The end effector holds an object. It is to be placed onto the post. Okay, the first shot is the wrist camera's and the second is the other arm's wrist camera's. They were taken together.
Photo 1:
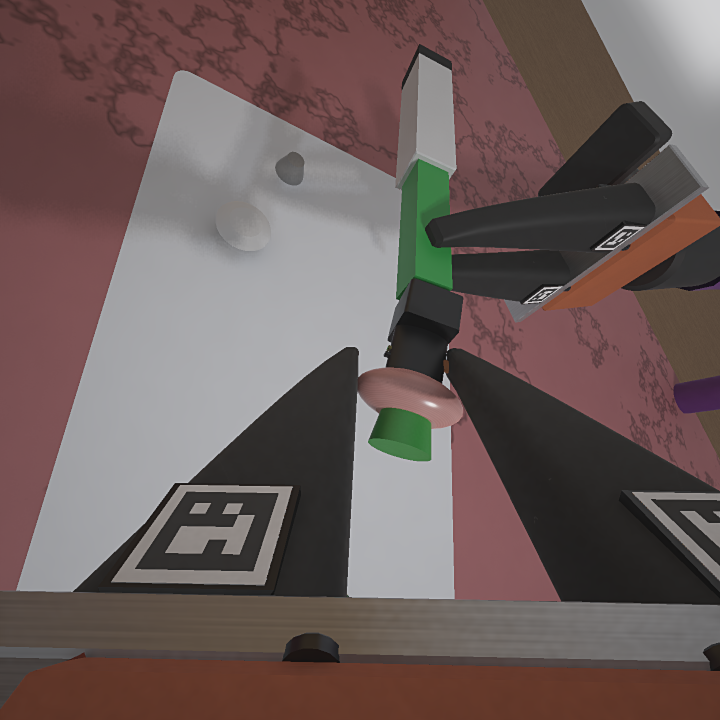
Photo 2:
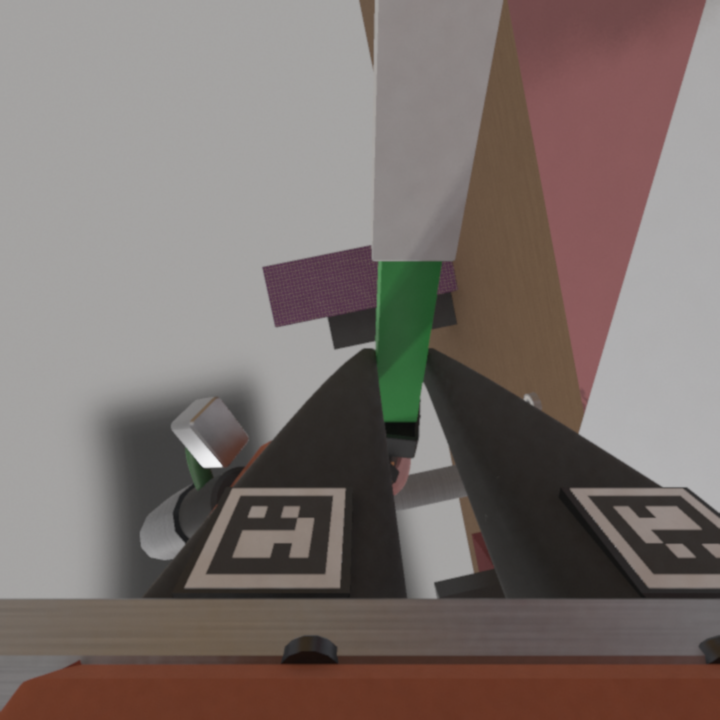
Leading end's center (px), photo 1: (427,303)
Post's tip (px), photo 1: (423,293)
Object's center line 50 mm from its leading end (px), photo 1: (403,427)
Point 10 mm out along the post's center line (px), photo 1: (423,315)
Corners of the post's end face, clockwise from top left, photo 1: (415,275), (452,288), (430,310), (395,299)
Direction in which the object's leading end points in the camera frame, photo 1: [0.23, -0.82, 0.52]
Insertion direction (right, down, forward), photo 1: [0.09, -0.87, 0.49]
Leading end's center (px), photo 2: (394,415)
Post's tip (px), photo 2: (394,405)
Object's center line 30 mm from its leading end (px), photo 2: (390,449)
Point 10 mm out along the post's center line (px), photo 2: (392,421)
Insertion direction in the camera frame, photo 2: [0.00, -0.73, -0.69]
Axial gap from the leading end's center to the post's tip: 4 mm
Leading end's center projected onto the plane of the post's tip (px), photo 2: (394,409)
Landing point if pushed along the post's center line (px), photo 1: (427,295)
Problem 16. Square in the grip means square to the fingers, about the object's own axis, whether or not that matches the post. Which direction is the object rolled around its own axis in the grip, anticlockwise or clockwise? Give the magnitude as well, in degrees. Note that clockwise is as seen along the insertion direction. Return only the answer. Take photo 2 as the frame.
Clockwise, 15 deg
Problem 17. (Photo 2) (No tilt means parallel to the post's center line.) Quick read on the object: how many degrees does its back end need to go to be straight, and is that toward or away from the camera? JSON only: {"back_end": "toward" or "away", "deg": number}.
{"back_end": "toward", "deg": 9}
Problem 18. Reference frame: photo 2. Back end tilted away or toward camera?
away
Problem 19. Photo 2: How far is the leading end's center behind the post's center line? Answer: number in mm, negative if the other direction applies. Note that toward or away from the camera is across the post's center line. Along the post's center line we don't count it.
-2
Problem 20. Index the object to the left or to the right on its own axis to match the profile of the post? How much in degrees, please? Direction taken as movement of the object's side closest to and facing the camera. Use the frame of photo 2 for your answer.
Right, 8 deg
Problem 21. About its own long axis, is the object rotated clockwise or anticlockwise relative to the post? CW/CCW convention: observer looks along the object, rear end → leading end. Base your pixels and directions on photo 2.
Anticlockwise
